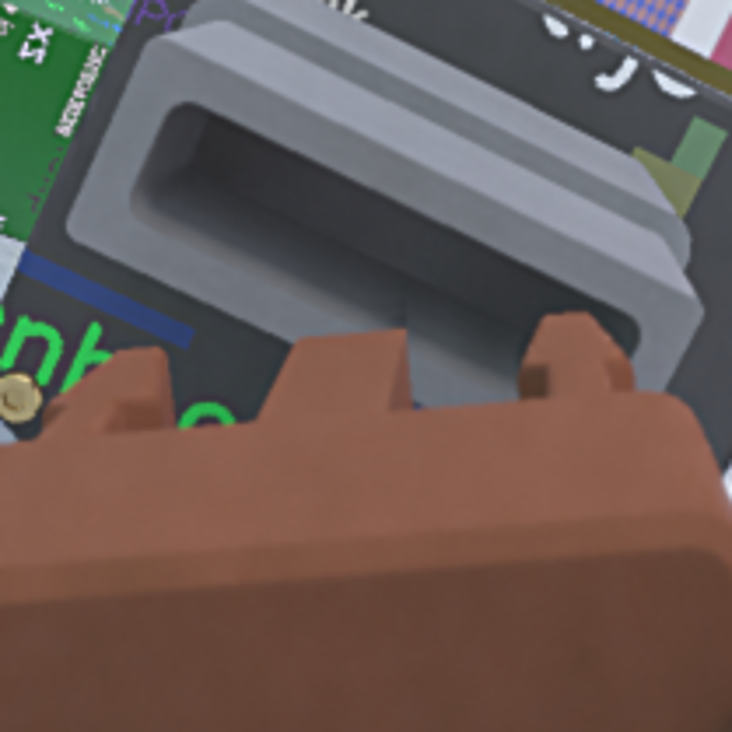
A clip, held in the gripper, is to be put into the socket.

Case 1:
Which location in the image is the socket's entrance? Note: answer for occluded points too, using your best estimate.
(388, 269)

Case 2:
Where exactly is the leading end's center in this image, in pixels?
(358, 389)

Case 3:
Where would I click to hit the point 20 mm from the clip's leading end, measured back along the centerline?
(326, 495)

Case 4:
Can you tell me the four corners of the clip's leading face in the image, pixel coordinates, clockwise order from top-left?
(111, 350), (592, 312), (600, 428), (128, 466)

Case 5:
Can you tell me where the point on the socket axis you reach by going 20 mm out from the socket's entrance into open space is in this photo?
(365, 342)

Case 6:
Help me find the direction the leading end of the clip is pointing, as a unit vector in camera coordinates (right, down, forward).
[-0.03, -0.22, 0.97]

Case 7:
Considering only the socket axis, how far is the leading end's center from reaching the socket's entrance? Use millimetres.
Can't tell exactly from nearly end-on: probably 2 to 13 mm. A look from the side would help.

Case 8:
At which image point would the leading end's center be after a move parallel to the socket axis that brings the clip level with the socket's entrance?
(367, 361)

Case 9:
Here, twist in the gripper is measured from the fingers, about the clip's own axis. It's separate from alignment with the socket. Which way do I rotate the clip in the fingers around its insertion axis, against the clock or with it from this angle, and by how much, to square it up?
With the clock, 4.3°

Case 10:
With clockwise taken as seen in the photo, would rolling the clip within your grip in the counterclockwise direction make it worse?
Yes

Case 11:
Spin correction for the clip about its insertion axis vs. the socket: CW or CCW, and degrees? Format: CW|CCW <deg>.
CW 31.0

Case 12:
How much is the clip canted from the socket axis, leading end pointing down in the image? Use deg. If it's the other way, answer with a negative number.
0.0

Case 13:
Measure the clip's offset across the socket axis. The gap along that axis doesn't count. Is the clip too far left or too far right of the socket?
left

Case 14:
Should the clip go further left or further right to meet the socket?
right

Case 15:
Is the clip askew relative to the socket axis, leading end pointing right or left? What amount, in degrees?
0.0°

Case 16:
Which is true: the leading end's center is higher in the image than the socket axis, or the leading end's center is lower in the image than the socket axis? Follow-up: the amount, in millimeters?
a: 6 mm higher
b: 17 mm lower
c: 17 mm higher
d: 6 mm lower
d

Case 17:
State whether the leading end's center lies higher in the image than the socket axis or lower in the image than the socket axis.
lower
